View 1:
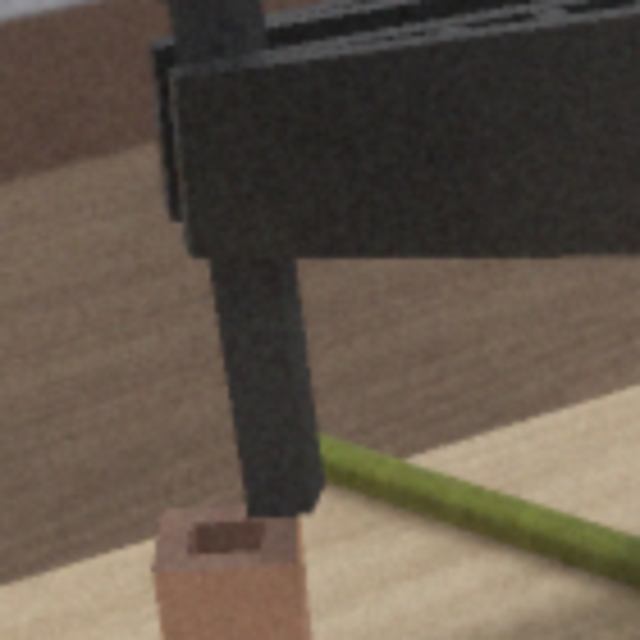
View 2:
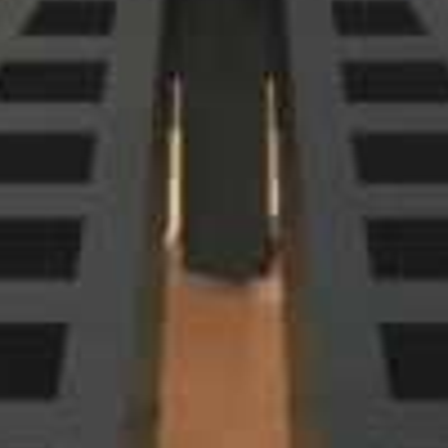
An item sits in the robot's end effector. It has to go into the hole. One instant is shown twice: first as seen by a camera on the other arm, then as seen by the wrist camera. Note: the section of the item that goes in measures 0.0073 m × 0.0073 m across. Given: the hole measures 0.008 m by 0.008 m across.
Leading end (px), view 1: [286, 501]
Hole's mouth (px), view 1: [226, 535]
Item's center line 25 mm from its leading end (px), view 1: [256, 288]
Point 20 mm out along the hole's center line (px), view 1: [206, 370]
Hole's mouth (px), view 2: [240, 251]
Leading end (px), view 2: [226, 260]
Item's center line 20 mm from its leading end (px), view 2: [224, 93]
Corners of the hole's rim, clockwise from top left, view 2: [214, 226], [282, 235], [268, 277], [197, 267]
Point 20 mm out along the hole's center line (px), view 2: [240, 94]
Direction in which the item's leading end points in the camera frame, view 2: [0.01, 0.95, 0.32]
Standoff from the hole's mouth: 0.4 cm
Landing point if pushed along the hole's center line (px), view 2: [226, 290]
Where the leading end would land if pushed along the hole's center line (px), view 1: [290, 531]
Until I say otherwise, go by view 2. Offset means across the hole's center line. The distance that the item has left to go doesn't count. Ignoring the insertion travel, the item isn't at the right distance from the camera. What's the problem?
It's too close to the camera.
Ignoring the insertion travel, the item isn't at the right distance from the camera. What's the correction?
Move it farther from the camera.
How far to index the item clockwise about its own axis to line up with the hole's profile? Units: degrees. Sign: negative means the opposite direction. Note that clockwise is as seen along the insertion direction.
-10.7
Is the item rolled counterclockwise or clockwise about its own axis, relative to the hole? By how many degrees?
Clockwise, 10.7°
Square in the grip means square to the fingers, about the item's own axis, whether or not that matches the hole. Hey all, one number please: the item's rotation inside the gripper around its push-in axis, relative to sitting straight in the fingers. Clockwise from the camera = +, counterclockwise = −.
24.2°
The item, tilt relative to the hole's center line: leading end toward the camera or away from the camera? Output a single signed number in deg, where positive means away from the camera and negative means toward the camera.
-1.9
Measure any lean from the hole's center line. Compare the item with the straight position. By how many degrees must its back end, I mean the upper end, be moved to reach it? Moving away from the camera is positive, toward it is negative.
-1.9°
